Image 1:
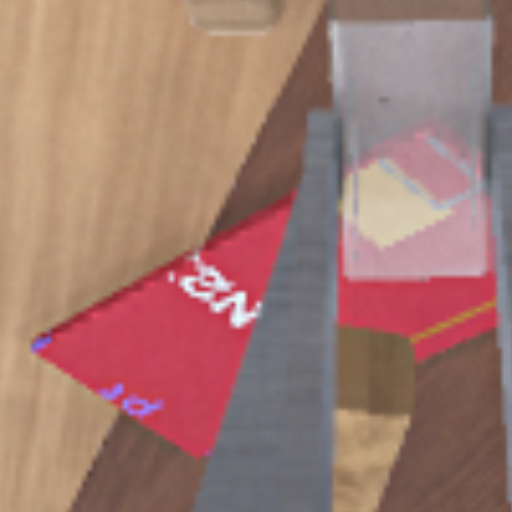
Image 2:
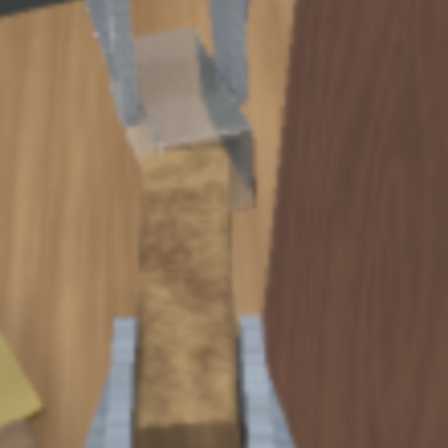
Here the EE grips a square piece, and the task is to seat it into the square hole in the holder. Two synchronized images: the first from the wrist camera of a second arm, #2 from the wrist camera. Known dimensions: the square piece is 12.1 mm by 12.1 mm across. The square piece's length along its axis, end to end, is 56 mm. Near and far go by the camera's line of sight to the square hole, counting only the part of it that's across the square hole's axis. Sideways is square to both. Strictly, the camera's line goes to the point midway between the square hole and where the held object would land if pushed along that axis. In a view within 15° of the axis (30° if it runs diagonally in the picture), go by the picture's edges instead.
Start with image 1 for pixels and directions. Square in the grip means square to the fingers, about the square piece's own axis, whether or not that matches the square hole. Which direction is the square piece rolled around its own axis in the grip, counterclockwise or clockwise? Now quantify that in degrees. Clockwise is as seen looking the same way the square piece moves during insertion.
counterclockwise, 5°
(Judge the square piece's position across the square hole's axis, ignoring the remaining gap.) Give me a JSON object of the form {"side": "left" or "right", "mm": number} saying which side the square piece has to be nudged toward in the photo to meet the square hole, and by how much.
{"side": "right", "mm": 6.5}
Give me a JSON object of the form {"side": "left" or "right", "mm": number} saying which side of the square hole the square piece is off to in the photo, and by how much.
{"side": "left", "mm": 6.5}
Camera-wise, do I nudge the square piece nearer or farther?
farther
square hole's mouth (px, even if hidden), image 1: (415, 229)
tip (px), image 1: (359, 368)
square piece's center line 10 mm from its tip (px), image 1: (340, 426)
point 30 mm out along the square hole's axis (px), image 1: (419, 408)
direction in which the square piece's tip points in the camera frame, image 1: [0.25, -0.72, -0.64]
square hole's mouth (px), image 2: (209, 177)
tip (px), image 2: (186, 186)
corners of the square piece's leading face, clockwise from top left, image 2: (140, 153), (225, 147), (231, 218), (149, 224)
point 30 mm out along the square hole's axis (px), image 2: (266, 290)
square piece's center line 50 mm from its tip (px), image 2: (188, 426)
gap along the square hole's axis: 13.0 mm
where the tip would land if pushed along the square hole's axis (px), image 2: (164, 140)
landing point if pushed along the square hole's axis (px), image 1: (355, 286)
